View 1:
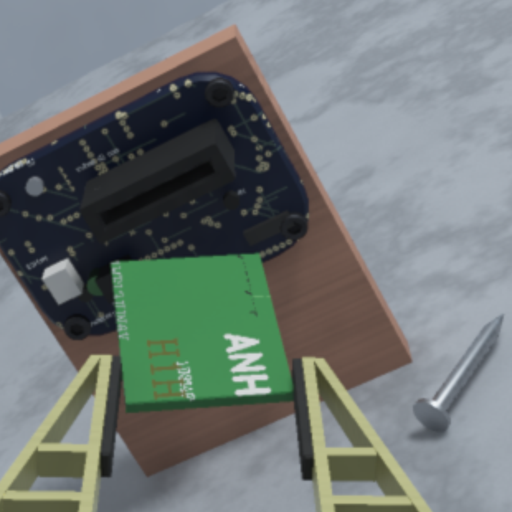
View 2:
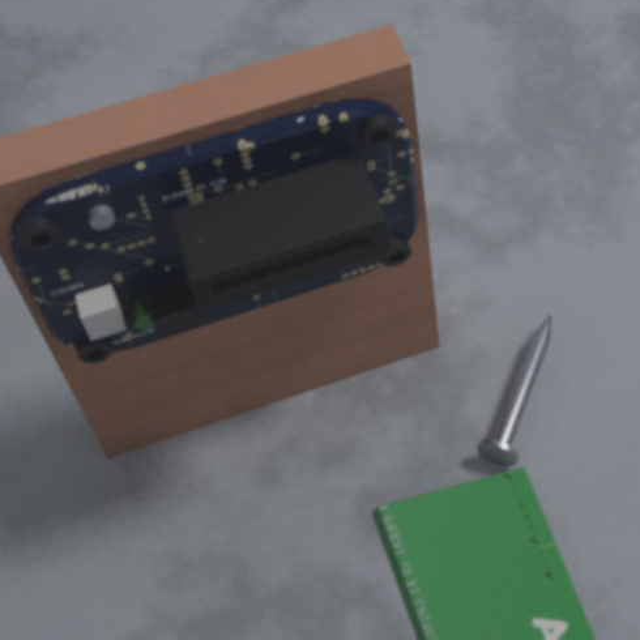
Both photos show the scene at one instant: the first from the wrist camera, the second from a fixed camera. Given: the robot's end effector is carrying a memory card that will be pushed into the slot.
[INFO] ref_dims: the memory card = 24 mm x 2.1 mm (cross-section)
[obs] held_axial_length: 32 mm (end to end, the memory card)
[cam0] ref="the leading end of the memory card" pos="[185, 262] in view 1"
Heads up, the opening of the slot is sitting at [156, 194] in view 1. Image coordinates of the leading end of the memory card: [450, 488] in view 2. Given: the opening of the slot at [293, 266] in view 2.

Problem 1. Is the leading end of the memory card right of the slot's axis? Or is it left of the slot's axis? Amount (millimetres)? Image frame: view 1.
6 mm right

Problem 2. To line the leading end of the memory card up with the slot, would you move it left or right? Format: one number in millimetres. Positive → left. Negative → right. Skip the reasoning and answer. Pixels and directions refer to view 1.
+6

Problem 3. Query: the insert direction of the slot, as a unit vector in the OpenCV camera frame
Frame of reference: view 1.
[0.03, -0.39, 0.92]

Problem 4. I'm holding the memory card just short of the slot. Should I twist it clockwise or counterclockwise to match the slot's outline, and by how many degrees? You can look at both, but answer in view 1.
Counterclockwise, 29 degrees.

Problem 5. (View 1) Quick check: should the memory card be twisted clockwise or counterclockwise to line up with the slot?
counterclockwise

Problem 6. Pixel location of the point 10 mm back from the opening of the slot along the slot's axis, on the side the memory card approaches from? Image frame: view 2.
[311, 319]

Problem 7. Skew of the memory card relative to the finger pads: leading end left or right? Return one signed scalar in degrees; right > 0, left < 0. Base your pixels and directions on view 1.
-7

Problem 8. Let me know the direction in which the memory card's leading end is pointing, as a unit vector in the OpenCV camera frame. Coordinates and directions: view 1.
[-0.11, -0.56, 0.82]

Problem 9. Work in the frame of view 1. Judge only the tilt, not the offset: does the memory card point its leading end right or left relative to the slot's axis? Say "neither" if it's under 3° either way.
Left

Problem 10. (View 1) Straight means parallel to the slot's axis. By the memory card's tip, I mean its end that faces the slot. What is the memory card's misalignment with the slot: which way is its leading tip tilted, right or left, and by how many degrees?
Left, 9 degrees

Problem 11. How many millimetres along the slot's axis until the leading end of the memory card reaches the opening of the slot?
44 mm

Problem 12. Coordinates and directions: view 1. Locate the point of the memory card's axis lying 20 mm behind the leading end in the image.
[200, 345]

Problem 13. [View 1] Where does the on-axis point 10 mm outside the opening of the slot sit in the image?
[154, 216]

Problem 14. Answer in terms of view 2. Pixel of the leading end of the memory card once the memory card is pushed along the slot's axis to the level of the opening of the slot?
[351, 234]

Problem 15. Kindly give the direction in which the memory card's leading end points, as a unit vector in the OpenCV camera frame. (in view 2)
[-0.37, -0.84, 0.39]

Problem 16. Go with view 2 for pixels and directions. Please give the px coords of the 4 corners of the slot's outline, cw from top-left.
[212, 286], [369, 236], [371, 246], [215, 296]

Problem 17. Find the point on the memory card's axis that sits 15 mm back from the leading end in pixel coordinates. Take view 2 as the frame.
[493, 599]

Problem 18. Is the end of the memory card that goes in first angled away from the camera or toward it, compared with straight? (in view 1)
toward

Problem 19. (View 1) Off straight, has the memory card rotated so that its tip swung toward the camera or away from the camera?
Toward the camera

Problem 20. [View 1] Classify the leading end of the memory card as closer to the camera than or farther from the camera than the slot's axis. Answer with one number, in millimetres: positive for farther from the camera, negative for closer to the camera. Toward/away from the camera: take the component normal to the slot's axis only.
-8

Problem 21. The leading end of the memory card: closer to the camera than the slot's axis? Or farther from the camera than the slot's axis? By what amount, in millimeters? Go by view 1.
8 mm closer

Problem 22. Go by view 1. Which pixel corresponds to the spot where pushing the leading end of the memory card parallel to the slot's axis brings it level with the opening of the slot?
[192, 159]

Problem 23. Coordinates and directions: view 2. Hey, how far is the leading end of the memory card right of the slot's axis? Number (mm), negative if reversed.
+10

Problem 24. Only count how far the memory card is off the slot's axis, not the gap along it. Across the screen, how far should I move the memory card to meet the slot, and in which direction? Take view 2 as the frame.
10 mm to the left
